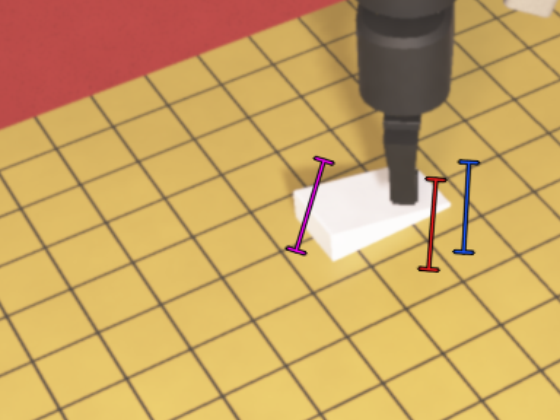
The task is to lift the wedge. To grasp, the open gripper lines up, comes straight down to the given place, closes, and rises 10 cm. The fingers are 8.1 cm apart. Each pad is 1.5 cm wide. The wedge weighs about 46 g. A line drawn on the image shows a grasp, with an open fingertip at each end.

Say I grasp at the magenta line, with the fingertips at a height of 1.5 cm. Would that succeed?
No.
